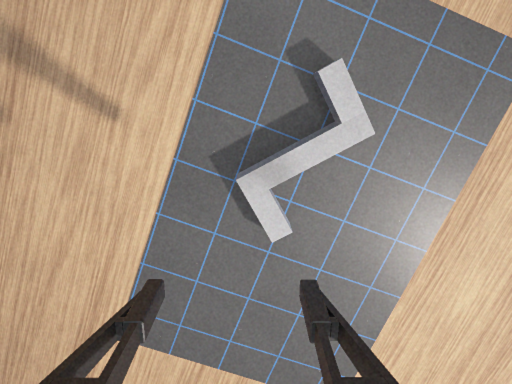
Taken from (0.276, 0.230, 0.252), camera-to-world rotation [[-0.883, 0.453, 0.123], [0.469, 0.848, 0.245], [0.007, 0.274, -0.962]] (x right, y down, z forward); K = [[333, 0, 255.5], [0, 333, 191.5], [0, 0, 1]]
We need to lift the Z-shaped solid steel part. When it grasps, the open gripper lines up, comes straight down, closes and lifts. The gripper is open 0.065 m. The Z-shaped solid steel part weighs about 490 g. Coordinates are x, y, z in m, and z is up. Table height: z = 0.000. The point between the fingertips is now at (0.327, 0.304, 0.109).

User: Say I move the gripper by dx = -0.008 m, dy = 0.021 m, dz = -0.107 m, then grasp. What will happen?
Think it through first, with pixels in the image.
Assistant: Open fingertips: (221, 231) and (302, 231)
Their height above the table: 0.002 m
Way in: clear.
The fingers overlap it by 0.018 m from their tips.
They meet a corner or a slope.
That's too steep for friction to hold.
Answer: It slips out as the fingers close.
